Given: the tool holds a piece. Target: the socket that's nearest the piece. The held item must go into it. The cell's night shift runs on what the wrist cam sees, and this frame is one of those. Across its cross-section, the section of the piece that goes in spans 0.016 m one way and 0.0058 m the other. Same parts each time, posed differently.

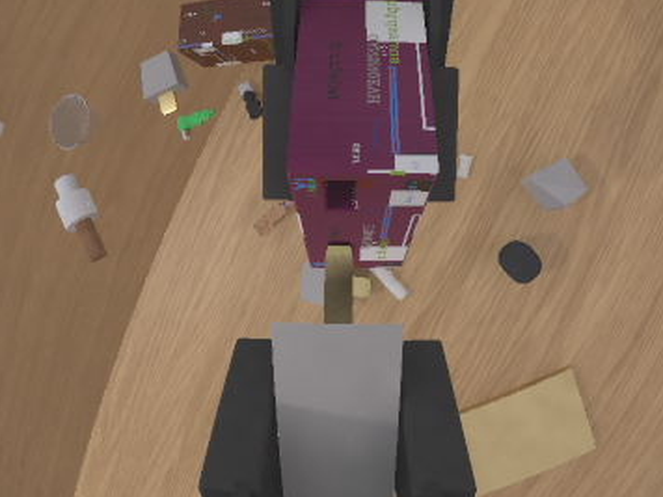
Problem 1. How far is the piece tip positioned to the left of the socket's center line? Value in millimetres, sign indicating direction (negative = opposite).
0
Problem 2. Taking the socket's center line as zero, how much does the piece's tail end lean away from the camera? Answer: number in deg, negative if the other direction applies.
0
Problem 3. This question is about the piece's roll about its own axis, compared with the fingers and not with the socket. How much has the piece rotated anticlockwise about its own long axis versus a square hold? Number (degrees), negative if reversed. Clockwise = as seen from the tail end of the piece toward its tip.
0
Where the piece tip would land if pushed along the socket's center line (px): (340, 197)
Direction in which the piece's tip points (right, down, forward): [-0.01, -0.91, 0.42]

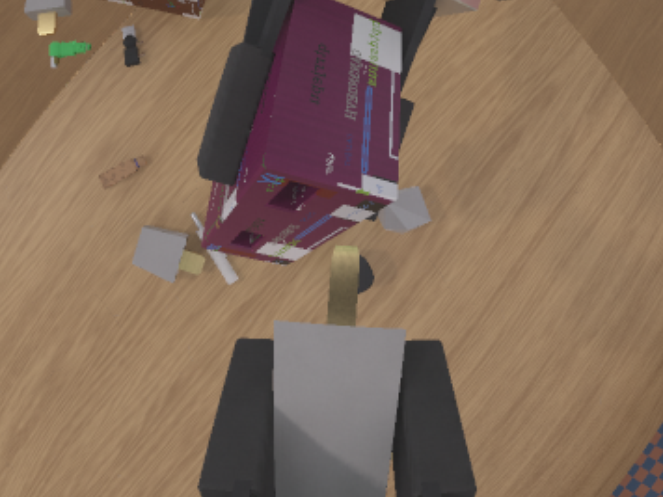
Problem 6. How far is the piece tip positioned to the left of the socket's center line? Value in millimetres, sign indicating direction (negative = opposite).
-14
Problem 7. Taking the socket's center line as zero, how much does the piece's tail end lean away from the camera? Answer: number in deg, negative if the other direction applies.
0
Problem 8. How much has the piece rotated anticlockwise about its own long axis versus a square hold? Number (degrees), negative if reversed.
0
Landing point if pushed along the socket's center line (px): (350, 199)
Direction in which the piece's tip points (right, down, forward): [0.05, -0.91, 0.41]

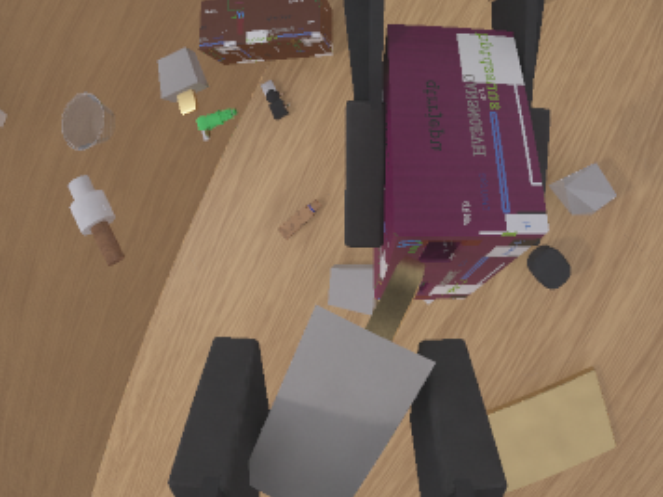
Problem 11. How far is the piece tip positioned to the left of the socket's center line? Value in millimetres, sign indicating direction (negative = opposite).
6
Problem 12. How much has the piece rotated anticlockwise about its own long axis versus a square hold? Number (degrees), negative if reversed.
5
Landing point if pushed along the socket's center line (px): (413, 252)
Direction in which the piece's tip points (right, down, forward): [0.45, -0.83, 0.35]
